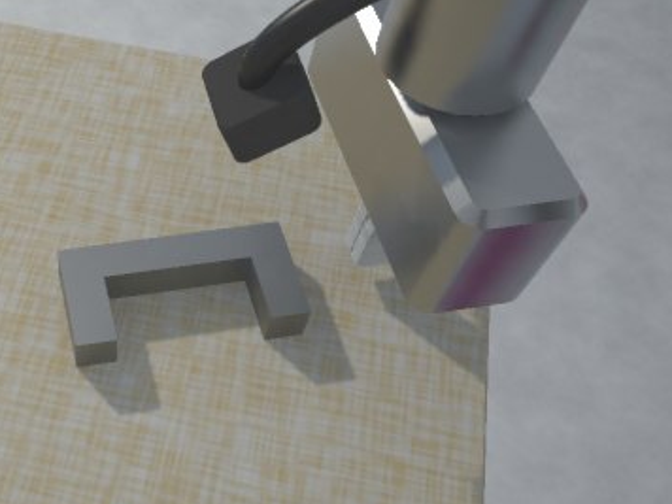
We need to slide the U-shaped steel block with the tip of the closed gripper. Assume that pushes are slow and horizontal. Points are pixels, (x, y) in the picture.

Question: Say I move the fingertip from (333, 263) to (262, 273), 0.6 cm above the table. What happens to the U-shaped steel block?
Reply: It slides along with almost no turn.

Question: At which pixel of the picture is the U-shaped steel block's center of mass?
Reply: (176, 280)
